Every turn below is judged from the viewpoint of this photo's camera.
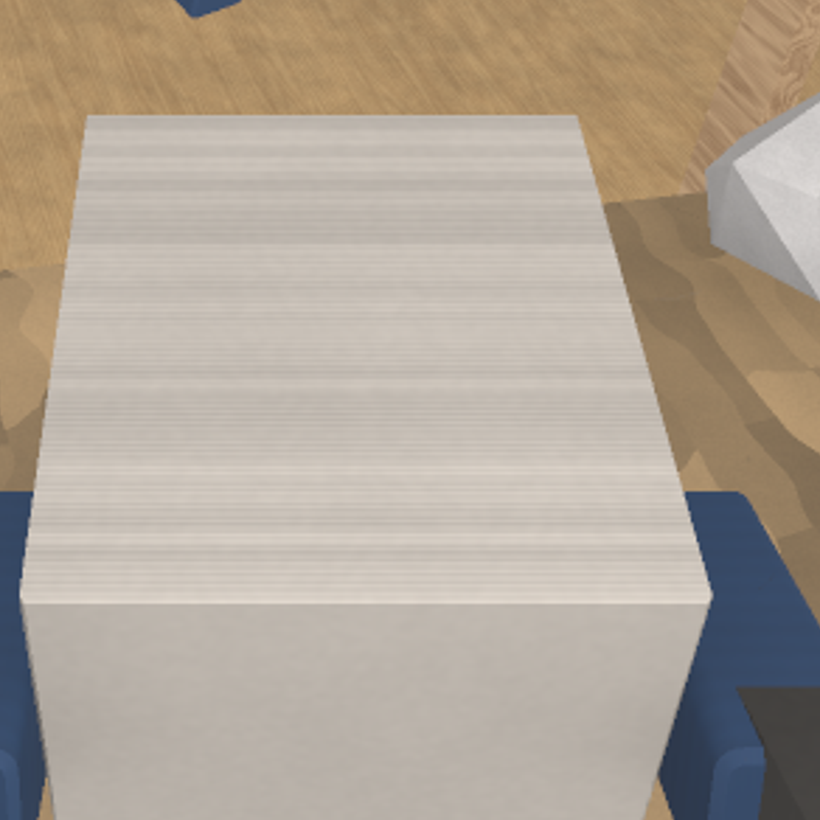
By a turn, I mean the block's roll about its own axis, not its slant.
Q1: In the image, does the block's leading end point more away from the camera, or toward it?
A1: Away
